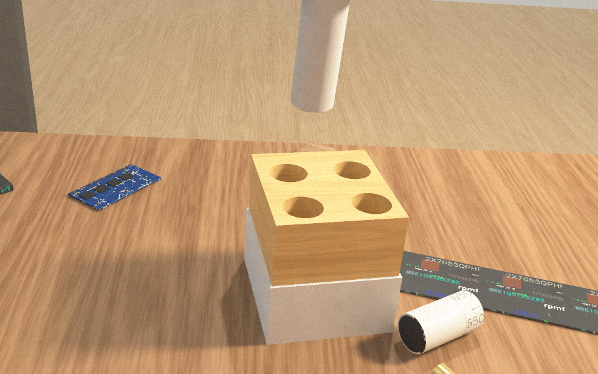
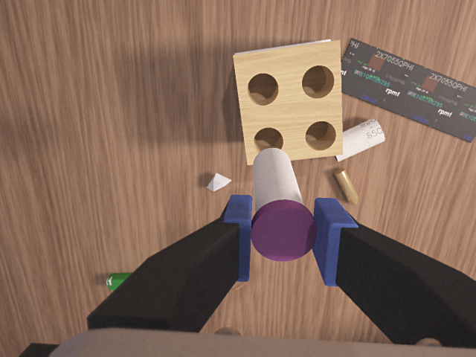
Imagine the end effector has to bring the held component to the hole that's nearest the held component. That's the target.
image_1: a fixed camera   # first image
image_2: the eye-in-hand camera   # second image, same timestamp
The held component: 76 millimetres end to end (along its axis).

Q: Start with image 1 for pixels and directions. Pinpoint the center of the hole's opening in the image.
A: (303, 207)
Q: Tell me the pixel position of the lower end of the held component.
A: (311, 103)
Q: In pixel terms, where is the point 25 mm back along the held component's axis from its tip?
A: (317, 61)
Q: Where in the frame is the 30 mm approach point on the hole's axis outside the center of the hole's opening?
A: (307, 161)
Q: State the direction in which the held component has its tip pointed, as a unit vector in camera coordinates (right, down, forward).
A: [-0.11, 0.82, 0.56]
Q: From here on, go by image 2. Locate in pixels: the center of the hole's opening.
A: (268, 142)
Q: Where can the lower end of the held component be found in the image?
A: (271, 164)
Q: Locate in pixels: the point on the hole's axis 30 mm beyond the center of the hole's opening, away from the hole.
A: (269, 152)
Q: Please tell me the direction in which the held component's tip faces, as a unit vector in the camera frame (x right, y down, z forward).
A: [0.02, -0.44, 0.90]
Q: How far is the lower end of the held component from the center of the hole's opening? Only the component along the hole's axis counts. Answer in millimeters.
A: 65 mm
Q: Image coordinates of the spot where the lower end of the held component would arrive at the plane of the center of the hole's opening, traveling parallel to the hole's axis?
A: (268, 139)
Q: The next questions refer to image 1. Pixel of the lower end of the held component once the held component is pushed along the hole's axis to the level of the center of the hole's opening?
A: (303, 205)
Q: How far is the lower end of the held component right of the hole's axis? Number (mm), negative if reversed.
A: 0
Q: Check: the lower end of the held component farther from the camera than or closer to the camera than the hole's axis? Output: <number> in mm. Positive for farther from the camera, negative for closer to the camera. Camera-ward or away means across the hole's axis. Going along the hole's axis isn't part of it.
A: 2
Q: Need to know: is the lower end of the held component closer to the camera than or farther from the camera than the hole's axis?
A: farther
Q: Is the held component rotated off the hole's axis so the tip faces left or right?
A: left
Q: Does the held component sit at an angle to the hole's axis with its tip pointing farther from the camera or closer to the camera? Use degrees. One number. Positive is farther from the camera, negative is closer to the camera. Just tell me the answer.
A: 5
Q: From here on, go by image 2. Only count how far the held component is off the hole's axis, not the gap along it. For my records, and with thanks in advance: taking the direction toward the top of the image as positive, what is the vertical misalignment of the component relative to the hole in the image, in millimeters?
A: +2 mm
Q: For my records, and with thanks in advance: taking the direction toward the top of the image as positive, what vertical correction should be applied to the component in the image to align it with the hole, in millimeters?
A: -2 mm
